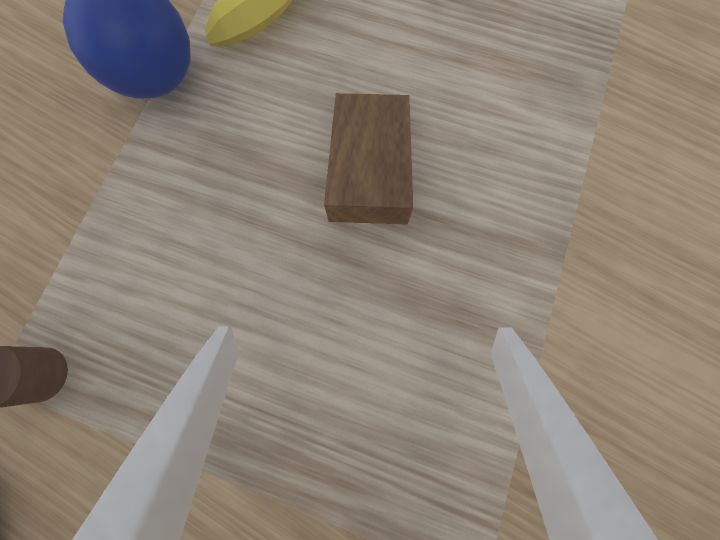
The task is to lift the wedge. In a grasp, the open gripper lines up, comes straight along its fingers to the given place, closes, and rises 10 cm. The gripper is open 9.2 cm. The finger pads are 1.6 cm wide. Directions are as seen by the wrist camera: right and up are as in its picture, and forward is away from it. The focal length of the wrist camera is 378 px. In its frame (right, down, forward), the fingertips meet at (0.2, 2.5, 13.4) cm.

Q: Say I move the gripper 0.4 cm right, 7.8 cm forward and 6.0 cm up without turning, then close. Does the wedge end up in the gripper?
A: Yes

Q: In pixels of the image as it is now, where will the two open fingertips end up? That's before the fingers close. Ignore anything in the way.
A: (287, 207) and (452, 207)
